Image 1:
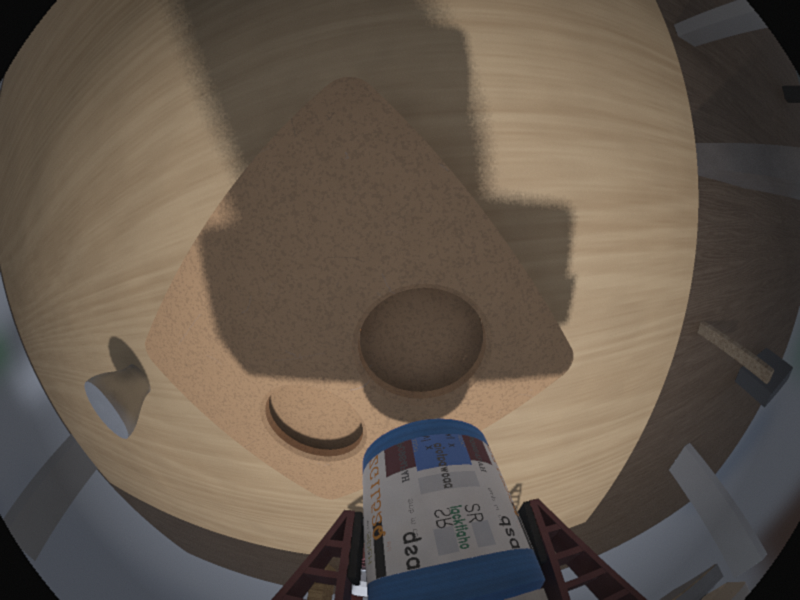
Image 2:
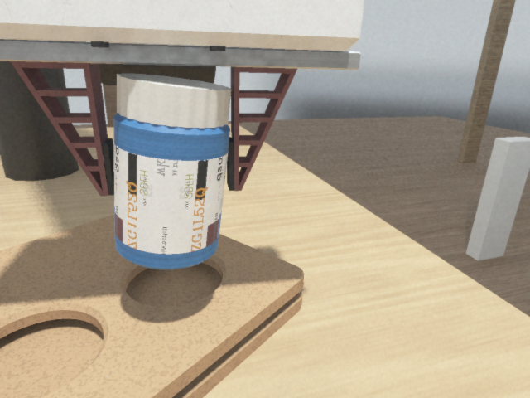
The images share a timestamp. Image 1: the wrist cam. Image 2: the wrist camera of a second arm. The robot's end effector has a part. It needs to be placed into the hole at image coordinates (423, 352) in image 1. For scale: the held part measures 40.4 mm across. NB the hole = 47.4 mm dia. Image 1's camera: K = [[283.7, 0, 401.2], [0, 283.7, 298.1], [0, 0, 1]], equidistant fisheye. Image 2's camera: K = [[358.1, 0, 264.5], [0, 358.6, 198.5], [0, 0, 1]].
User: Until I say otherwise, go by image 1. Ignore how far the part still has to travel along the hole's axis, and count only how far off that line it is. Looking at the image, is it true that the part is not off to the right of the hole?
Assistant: Yes
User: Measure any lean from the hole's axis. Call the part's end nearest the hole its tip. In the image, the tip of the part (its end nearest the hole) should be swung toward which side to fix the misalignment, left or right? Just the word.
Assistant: right
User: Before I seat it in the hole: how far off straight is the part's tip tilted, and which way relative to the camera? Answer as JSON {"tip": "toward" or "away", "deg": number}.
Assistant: {"tip": "toward", "deg": 2}
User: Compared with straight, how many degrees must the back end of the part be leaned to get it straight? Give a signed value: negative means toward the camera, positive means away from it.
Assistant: -2°
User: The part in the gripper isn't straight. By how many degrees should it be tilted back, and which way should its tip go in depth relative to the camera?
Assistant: 2°, tip away from the camera
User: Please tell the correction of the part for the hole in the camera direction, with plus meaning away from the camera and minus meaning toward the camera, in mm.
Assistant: -23.2 mm
